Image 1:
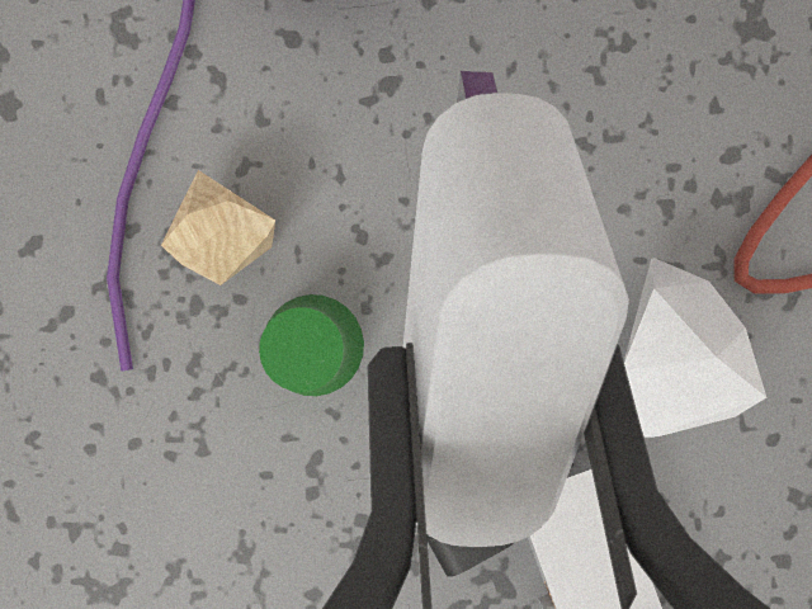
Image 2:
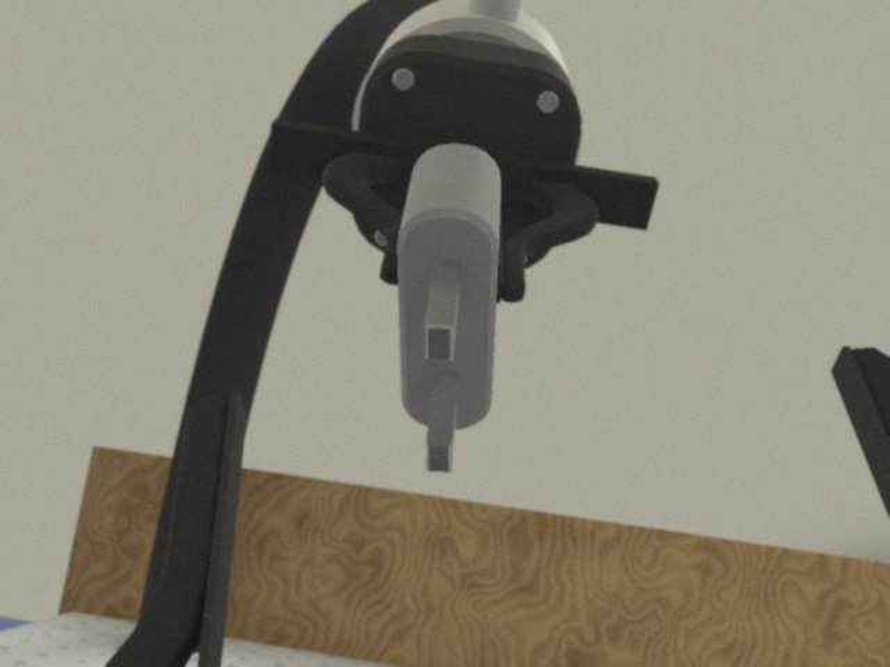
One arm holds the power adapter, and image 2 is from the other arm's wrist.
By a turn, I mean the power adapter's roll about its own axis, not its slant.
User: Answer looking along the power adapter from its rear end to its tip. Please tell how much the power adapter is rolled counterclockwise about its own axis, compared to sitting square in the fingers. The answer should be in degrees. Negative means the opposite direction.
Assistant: -7.4

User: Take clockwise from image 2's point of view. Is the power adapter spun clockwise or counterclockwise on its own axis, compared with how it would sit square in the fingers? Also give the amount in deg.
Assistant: Counterclockwise, 7.4 degrees

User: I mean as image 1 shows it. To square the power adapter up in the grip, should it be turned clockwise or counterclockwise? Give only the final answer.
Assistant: Counterclockwise
